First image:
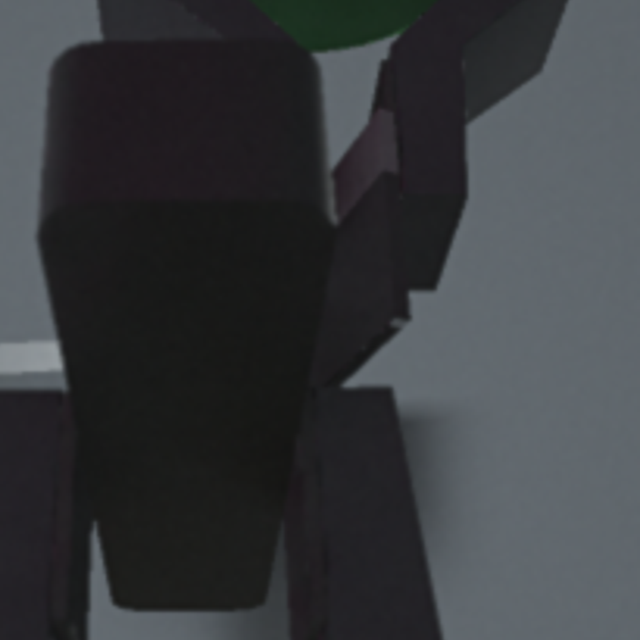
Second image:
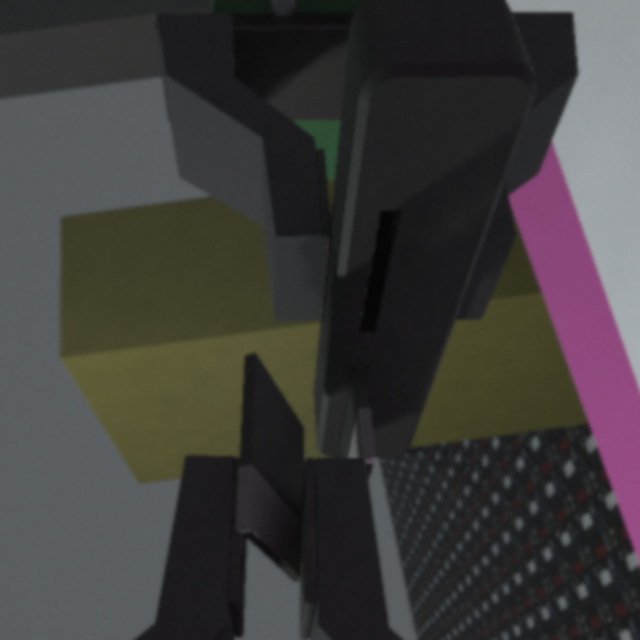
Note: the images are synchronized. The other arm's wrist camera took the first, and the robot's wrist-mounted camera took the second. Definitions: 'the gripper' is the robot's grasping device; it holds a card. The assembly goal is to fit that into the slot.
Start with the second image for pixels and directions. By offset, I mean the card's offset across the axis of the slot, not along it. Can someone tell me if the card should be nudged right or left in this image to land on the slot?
It should be nudged right.

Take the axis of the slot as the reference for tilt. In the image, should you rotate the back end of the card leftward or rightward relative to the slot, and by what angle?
Rightward, 2°

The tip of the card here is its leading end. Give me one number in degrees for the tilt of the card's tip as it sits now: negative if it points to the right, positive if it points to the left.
-2°

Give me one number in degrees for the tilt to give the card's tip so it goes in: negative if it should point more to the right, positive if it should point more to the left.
+2°

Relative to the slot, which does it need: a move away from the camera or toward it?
toward

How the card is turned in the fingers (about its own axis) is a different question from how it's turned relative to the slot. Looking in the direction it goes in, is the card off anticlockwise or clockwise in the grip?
anticlockwise

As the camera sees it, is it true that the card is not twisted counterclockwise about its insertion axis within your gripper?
No

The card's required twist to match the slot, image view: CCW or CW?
CW

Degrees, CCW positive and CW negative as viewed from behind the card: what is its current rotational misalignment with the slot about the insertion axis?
22°
